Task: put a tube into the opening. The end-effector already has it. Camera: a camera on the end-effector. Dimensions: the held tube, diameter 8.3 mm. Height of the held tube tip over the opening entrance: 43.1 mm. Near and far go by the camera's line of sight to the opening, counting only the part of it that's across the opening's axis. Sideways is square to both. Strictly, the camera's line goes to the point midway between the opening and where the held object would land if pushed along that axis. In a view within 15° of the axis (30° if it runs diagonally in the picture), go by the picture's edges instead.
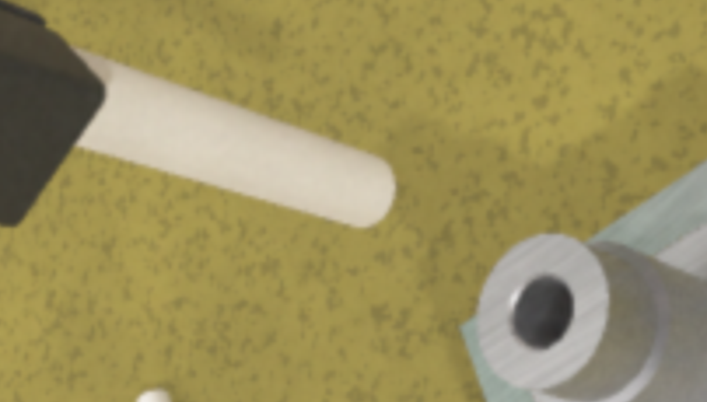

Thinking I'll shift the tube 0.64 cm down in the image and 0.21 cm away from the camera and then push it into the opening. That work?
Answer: No. Tilt the tube's rear end 2 degrees up in the image and 5 degrees away from the camera, pivoting on its tip. Then make that move, and guide it straight in.
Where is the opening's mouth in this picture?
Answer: (540, 311)
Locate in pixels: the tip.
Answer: (365, 191)
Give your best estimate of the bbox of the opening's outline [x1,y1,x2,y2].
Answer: [510, 275, 571, 347]
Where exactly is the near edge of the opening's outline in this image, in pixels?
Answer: (568, 322)
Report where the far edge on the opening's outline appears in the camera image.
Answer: (513, 301)
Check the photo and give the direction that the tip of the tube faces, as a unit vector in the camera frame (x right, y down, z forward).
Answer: [0.54, 0.02, 0.84]
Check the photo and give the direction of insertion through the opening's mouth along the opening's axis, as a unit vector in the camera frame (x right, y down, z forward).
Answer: [0.59, 0.09, 0.80]
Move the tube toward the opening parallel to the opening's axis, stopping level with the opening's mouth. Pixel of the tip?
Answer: (569, 271)
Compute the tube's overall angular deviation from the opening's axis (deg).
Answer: 6
